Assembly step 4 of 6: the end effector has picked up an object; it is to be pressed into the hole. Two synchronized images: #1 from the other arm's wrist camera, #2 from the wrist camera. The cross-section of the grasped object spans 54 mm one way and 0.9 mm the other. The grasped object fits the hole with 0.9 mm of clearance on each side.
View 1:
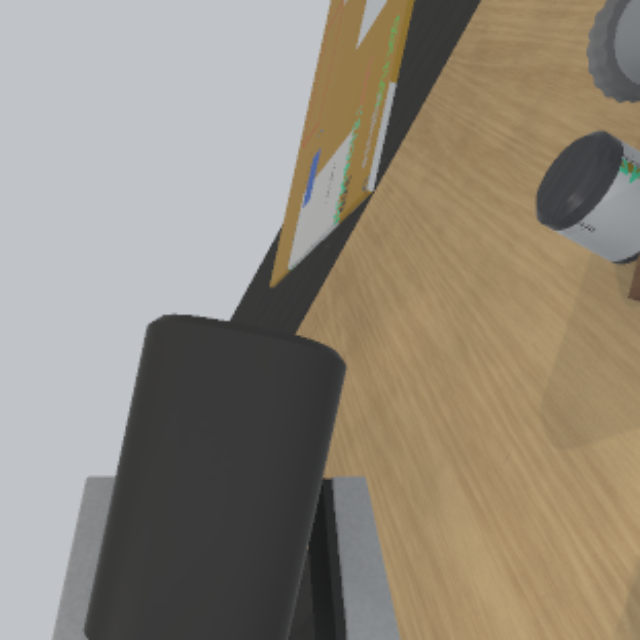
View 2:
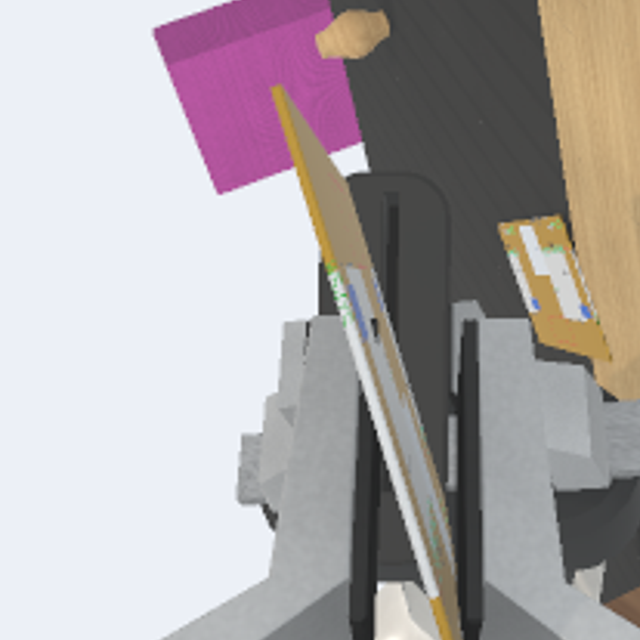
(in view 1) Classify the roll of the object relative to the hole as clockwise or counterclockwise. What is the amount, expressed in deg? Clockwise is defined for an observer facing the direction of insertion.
18° counterclockwise

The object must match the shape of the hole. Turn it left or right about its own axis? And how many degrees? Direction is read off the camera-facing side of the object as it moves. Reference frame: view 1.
18° left

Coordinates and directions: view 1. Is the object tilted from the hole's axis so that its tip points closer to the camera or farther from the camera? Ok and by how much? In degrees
0°

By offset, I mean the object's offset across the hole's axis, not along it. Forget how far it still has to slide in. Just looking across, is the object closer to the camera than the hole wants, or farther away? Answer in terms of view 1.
farther away

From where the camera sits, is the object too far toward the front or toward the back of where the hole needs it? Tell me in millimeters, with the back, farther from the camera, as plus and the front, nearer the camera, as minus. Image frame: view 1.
+1.6 mm

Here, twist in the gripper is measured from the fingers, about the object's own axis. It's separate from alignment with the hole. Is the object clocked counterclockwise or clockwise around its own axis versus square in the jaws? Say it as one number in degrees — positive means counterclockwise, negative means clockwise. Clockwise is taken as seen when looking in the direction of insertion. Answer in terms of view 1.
18
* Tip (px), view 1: [309, 250]
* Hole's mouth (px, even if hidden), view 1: [273, 384]
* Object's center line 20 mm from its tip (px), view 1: [334, 134]
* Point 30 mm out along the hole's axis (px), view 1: [310, 209]
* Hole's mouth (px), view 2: [389, 343]
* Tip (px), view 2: [393, 343]
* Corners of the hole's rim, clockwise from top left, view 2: [384, 192], [398, 192], [395, 492], [380, 492]
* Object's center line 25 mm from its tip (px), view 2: [391, 356]
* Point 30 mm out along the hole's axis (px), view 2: [386, 357]
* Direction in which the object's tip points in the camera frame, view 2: [-0.01, -0.05, 1.00]
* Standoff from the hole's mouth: 23.7 mm
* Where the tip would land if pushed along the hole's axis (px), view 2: [395, 334]
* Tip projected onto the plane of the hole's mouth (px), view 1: [279, 386]
